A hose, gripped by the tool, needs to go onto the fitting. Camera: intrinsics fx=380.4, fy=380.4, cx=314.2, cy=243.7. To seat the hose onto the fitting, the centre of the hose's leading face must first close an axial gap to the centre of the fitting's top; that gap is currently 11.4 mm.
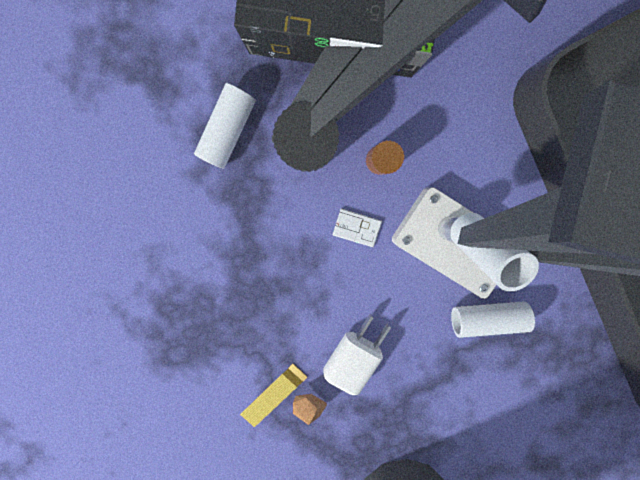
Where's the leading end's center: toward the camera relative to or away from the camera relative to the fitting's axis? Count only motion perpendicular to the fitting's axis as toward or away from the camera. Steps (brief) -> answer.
Leading end at x=467, y=229, fitting at x=460, y=231
Gap along the axis ≈ 11.4 mm
Pushed straight on, it lands at x=459, y=226
Its miss has a component of 2.9 px toward the camera
Scale that way ≈ 1.8 px/mm
Offset = 2.9 / 1.8 = 1.6 mm
Answer: Toward
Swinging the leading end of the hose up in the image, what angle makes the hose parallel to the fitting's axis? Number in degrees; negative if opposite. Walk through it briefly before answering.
Leading end at x=467, y=229
30 mm back along its center line: x=499, y=257
If it were straight, that would be at x=493, y=237
The difference has a component of 16.7 px down in the image
At about 2.29 px/mm, that's 16.7 / 2.29 = 7.3 mm
Its rear end leans asin(7.3 / 30) = 14° that way, so its leading end points up in the image
Answer: -14
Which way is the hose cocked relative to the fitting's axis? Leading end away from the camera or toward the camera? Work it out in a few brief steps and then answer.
Leading end at x=467, y=229
30 mm back along its center line: x=499, y=257
If it were straight, that would be at x=493, y=237
The difference has a component of 15.3 px away from the camera
At about 2.22 px/mm, that's 15.3 / 2.22 = 6.9 mm
Its rear end leans asin(6.9 / 30) = 13° that way, so its leading end points toward the camera
Answer: Toward
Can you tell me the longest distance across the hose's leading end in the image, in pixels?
37 px
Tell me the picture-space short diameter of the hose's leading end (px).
29 px
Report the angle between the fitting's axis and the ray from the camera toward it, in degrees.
22 degrees
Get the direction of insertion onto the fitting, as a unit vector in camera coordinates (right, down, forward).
[0.01, -0.16, 0.99]
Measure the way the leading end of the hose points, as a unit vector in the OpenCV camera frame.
[-0.13, -0.45, 0.88]
